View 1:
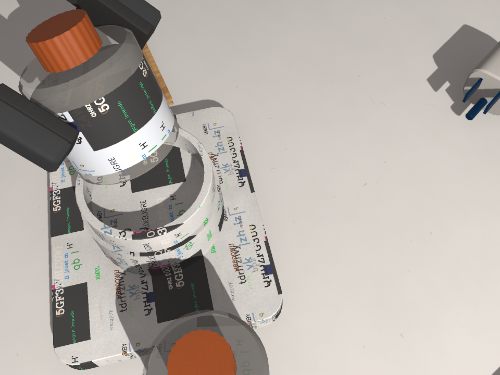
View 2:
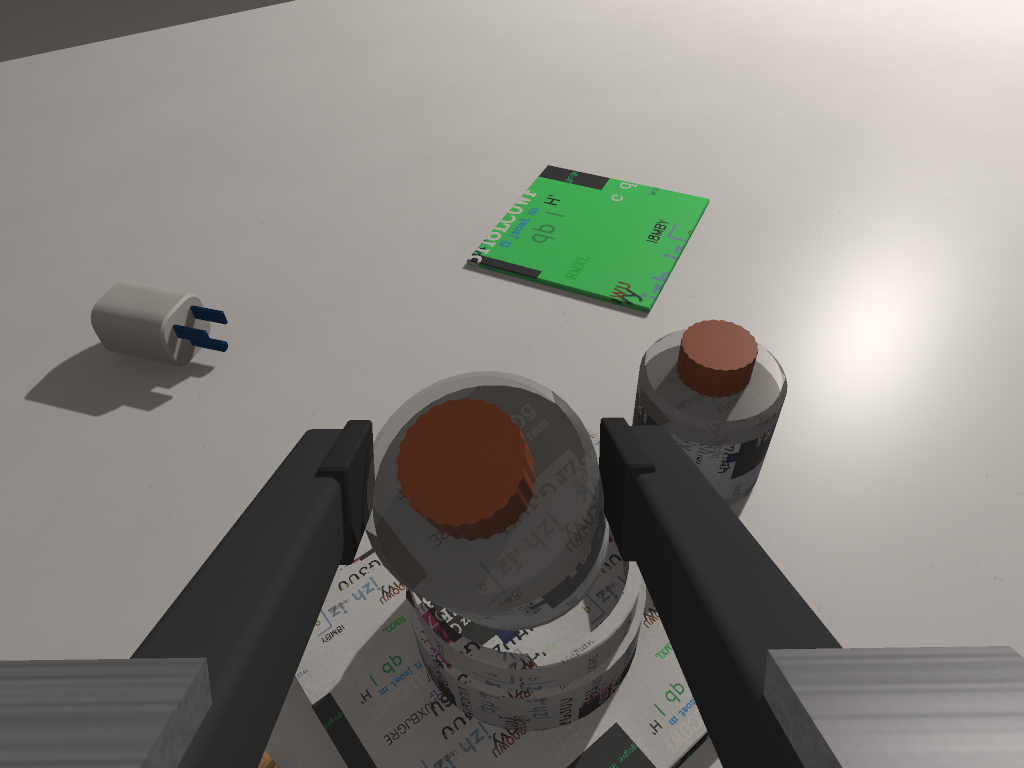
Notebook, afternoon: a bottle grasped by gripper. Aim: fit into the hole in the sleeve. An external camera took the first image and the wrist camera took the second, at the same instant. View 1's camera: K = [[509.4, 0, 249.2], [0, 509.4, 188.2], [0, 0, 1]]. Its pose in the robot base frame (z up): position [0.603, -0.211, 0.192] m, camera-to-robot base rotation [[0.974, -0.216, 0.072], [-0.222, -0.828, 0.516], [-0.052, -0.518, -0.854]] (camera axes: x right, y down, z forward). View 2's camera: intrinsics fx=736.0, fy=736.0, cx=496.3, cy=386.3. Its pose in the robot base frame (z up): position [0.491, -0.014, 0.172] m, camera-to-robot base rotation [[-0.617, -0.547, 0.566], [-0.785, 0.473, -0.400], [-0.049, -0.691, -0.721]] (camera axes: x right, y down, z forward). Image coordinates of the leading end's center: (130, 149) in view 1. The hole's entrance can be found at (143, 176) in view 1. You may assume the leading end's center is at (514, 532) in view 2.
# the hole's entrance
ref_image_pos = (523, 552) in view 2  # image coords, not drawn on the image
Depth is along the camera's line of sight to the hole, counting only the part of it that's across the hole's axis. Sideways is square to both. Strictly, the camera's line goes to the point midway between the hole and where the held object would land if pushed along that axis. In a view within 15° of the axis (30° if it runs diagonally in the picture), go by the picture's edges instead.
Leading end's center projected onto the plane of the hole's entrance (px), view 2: (515, 565)
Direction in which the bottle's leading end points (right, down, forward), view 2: [0.18, 0.39, 0.90]
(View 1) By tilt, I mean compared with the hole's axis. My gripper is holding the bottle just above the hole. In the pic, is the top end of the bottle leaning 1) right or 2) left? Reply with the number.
2
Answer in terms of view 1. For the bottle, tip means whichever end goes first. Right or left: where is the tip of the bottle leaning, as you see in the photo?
right
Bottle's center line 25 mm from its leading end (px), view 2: (495, 507)
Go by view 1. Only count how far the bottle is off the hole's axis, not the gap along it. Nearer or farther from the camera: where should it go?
nearer
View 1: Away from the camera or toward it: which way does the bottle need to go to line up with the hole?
toward
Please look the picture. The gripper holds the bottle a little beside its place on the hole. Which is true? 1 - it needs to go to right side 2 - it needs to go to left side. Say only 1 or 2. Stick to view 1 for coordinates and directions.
1
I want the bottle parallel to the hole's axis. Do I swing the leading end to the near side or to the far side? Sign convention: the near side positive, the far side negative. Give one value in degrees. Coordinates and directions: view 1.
-21
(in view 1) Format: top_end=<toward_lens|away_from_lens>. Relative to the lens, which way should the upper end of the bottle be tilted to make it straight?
top_end=toward_lens
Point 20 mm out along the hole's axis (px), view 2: (522, 509)
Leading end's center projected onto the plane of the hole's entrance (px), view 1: (138, 170)
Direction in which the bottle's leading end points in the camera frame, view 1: [0.30, 0.70, 0.64]
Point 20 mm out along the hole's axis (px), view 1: (132, 151)
